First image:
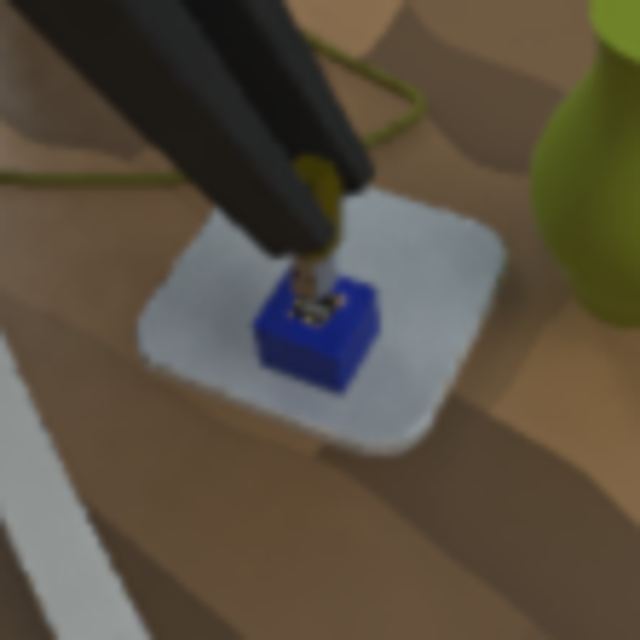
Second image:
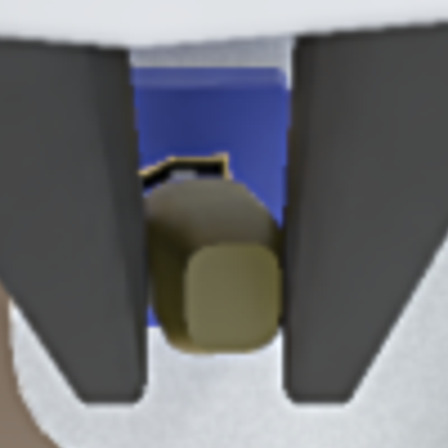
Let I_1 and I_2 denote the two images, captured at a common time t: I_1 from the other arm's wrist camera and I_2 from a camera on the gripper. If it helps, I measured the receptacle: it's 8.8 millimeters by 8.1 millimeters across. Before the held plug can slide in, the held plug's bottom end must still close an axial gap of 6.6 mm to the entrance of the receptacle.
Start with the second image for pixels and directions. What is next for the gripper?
Swing the held plug's rear end 9° to the left, pivoting on its tip. Then push it straight in.
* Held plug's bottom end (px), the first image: [312, 286]
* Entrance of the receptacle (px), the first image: [314, 306]
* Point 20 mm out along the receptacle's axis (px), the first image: [306, 245]
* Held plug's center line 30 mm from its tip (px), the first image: [310, 174]
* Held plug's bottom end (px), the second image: [182, 223]
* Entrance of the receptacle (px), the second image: [184, 210]
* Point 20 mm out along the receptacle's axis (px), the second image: [178, 252]
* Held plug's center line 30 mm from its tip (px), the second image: [230, 295]
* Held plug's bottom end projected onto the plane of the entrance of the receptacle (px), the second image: [184, 211]
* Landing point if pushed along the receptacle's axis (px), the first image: [315, 306]
